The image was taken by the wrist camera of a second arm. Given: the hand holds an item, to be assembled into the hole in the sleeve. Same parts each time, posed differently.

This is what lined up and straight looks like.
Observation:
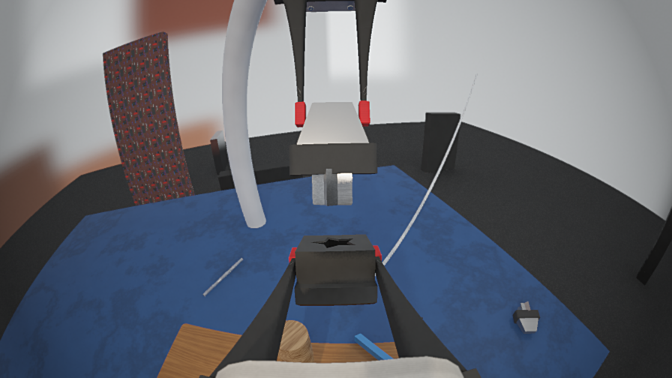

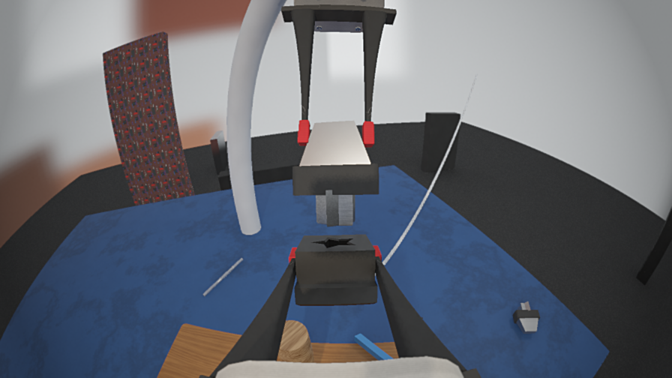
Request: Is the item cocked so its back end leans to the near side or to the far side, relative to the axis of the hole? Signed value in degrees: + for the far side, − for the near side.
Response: 0
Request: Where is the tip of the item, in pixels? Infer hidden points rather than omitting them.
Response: [337, 223]
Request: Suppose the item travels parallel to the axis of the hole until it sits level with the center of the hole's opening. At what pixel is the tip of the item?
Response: [337, 241]

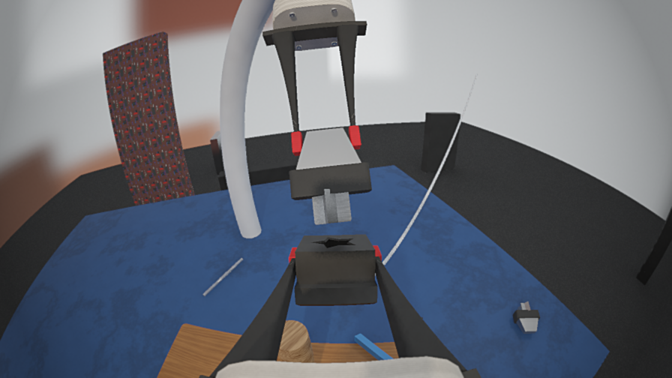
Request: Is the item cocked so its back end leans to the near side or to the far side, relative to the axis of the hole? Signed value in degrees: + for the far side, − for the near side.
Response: 9
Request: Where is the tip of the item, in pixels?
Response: [334, 222]
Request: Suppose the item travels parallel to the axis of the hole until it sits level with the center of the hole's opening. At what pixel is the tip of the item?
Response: [335, 238]

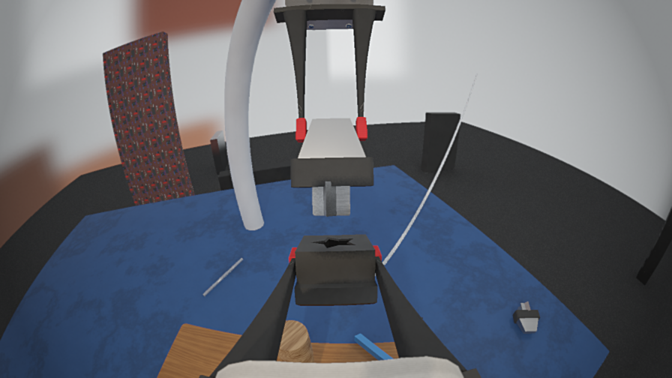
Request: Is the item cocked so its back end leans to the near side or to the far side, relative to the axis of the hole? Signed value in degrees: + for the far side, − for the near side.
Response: 3
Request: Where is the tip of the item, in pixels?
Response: [333, 215]
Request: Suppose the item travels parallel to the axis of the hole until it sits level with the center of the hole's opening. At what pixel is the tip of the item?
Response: [333, 239]

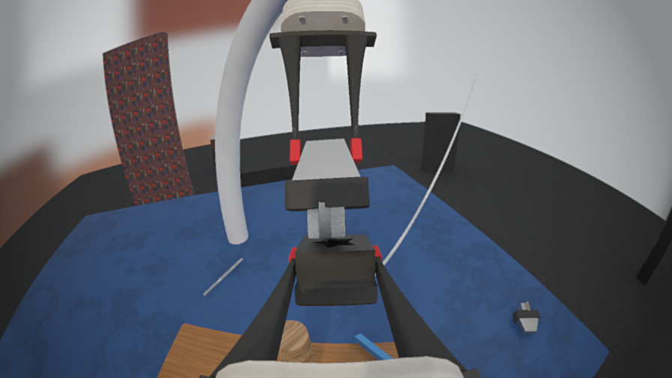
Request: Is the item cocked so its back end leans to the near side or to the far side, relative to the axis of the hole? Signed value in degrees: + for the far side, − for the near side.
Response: 11
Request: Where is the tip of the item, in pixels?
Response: [328, 237]
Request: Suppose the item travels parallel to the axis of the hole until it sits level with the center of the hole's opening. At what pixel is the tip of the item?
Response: [329, 241]

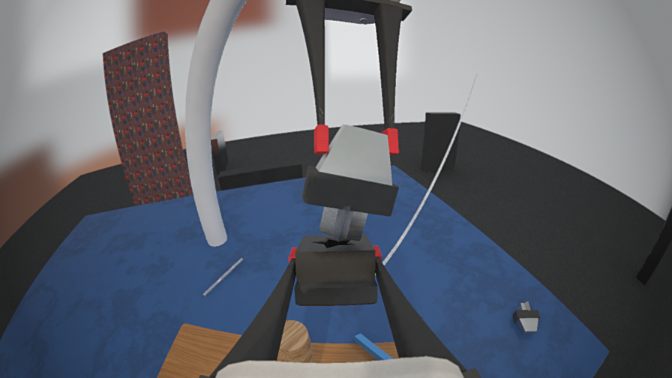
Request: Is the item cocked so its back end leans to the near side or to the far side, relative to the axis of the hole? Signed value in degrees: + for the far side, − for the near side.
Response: -10
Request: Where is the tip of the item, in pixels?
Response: [340, 234]
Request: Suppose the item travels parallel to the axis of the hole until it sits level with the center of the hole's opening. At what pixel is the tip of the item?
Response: [340, 243]

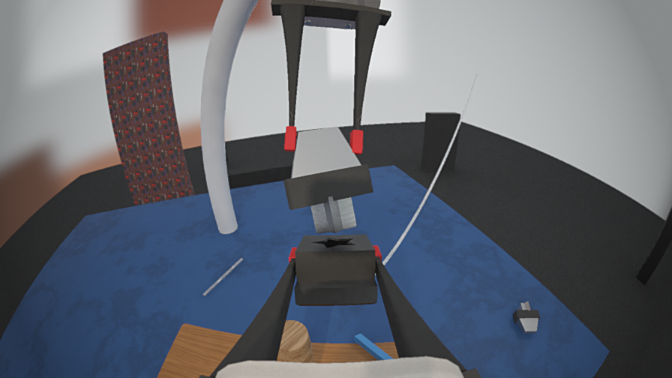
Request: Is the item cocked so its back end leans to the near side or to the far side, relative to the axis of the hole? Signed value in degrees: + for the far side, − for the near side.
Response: 1
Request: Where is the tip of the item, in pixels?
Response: [337, 229]
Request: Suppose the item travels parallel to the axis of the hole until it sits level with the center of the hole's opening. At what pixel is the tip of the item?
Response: [337, 241]

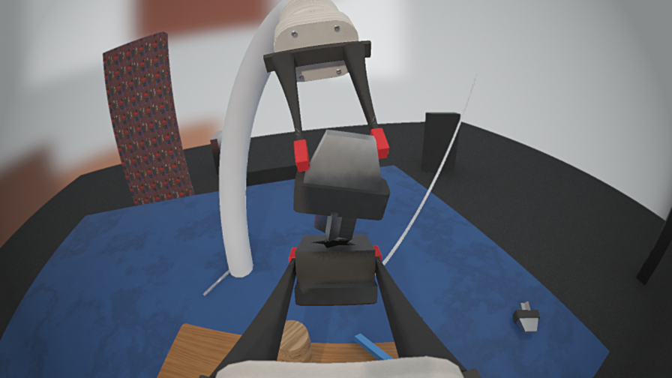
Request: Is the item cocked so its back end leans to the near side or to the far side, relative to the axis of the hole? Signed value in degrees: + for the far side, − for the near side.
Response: -31
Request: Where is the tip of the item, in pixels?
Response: [334, 229]
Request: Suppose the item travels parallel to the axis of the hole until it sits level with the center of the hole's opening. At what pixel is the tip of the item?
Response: [334, 240]
